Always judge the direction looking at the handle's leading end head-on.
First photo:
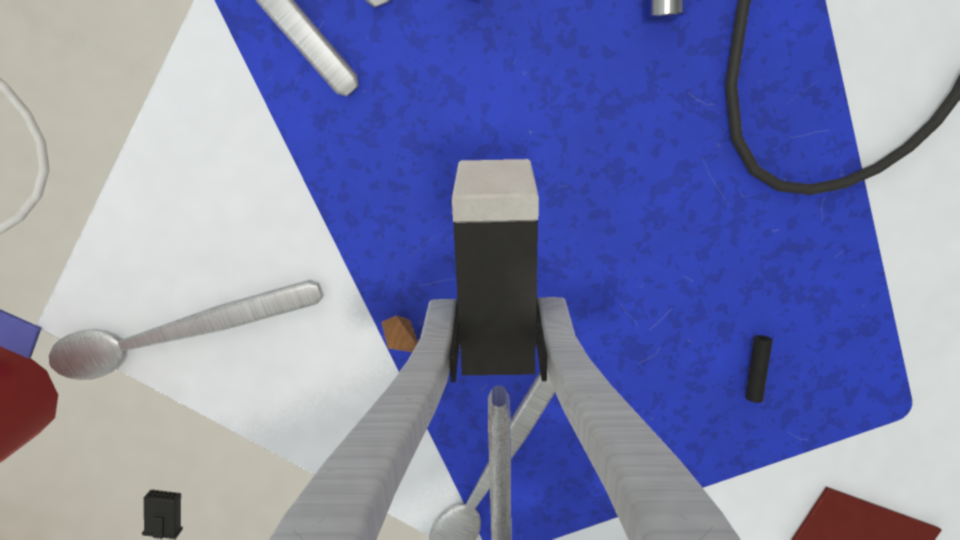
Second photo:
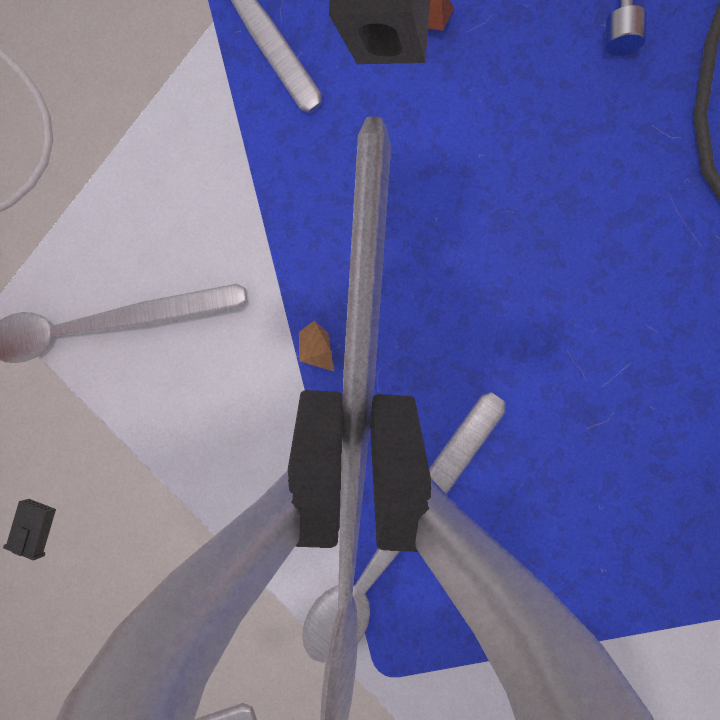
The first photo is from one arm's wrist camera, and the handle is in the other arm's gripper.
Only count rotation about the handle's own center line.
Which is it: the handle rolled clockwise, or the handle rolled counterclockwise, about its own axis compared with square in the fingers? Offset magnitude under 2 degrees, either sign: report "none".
Clockwise
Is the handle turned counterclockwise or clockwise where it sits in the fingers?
Clockwise
